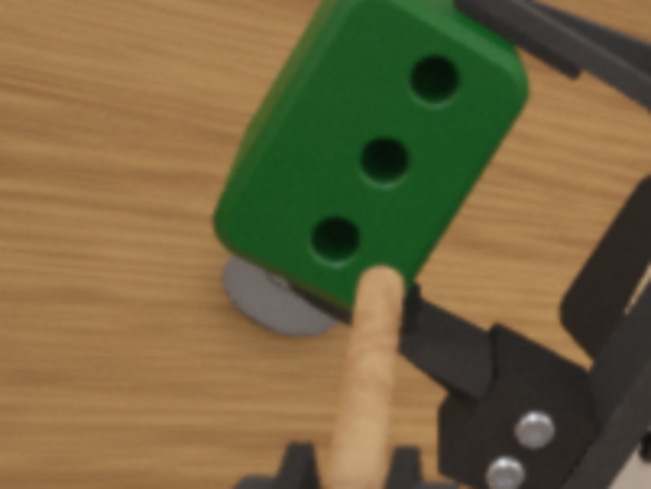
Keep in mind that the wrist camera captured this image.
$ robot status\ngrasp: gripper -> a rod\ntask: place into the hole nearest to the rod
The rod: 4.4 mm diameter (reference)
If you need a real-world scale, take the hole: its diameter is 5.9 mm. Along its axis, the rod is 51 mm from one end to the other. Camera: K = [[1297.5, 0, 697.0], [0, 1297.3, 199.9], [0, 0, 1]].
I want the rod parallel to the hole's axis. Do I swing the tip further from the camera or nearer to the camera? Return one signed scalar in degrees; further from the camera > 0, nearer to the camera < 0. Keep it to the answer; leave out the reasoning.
8

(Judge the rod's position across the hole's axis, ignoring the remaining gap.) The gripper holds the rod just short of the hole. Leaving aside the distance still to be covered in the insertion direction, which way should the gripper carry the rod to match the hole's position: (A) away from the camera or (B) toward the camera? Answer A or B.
B

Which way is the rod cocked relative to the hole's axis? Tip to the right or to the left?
right
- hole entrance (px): [384, 162]
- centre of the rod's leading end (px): [381, 285]
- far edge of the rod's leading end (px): [381, 304]
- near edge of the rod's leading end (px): [381, 267]
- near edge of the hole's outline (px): [385, 139]
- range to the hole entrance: 16.4 cm
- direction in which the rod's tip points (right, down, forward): [-0.14, -0.46, 0.88]
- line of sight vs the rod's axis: 31°
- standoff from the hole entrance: 30.0 mm
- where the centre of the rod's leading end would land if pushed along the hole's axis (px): [384, 191]
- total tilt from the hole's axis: 9°
